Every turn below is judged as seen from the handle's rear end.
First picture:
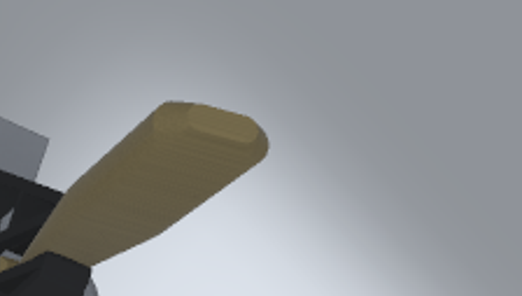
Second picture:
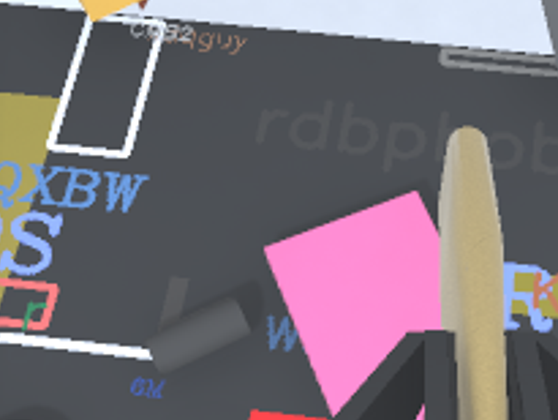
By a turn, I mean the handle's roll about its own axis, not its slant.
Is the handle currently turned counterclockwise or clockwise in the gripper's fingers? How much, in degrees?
clockwise, 8 deg
